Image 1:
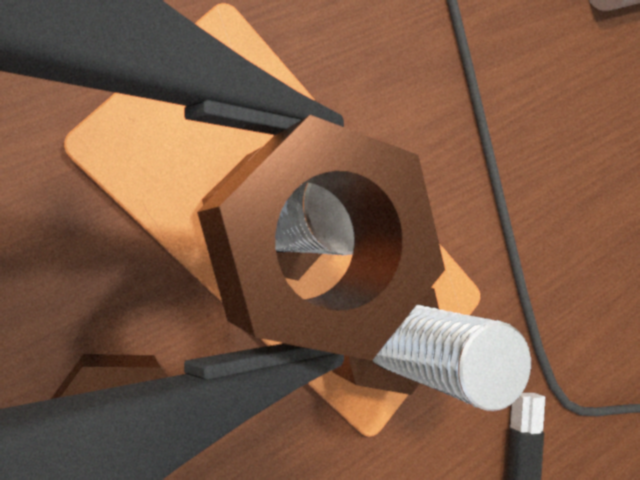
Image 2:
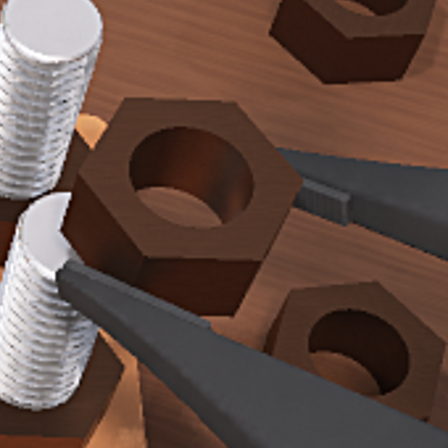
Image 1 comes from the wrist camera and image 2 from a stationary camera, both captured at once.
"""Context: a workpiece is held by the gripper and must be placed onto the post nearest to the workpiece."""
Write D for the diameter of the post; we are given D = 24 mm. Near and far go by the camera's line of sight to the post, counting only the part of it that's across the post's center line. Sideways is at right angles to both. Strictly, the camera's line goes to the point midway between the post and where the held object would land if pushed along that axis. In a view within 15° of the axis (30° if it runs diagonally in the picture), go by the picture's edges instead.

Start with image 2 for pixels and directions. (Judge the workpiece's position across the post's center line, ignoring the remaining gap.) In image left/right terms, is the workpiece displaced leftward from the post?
No

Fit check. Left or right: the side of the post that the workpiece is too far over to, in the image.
Right
